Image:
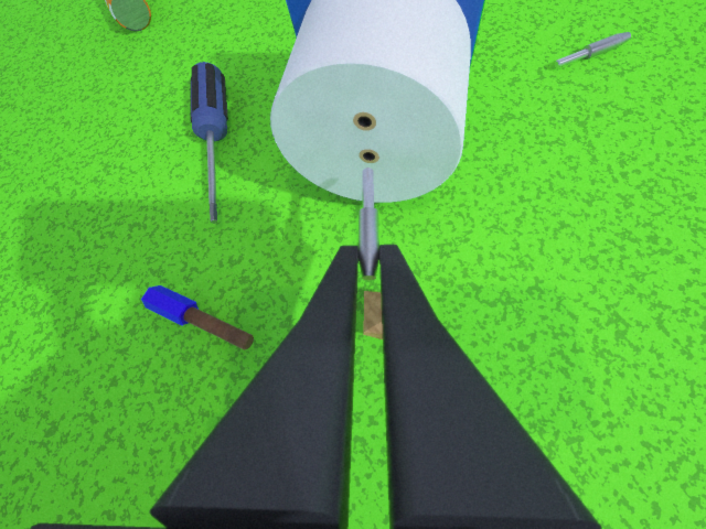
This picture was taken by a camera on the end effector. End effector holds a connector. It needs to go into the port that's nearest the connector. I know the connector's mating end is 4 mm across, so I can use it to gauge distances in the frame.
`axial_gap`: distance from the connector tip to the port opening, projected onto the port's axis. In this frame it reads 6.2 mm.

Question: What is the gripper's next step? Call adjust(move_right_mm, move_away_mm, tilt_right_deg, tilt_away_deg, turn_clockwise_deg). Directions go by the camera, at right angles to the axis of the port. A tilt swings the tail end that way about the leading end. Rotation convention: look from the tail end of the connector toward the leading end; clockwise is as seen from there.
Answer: adjust(-0.6, 0.1, -10, 2, 0)
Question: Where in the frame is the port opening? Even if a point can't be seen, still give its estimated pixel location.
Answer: (369, 156)
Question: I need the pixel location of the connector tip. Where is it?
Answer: (367, 170)
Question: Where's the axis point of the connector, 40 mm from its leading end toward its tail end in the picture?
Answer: (369, 272)
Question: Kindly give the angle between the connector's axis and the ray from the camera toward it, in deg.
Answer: 52°
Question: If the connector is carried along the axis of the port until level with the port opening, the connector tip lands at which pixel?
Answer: (370, 156)
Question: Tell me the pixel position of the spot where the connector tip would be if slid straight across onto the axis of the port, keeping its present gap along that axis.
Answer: (366, 169)
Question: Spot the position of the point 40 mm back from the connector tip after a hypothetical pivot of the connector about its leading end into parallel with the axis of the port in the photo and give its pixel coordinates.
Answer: (347, 270)
